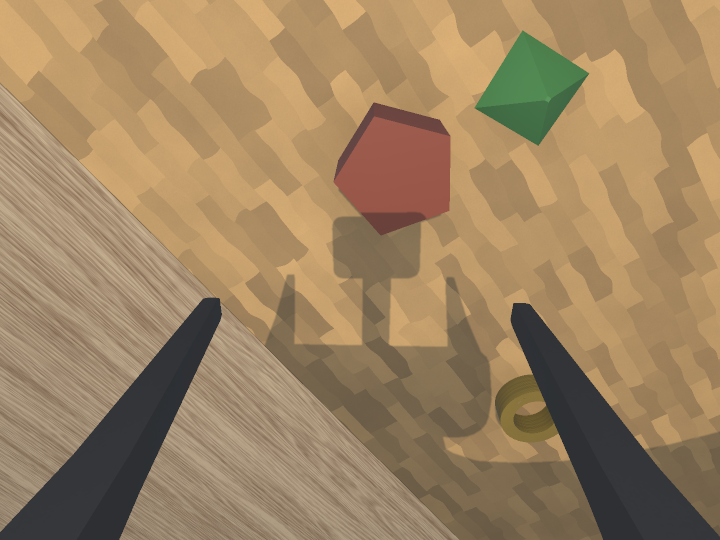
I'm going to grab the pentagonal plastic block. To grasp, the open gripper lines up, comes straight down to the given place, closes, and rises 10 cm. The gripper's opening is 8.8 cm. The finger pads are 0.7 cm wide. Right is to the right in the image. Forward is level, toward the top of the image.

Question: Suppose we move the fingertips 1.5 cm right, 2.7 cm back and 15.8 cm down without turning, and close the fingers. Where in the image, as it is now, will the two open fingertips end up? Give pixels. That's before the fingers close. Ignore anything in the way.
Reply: (320, 208) and (464, 210)

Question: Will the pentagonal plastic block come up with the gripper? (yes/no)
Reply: no
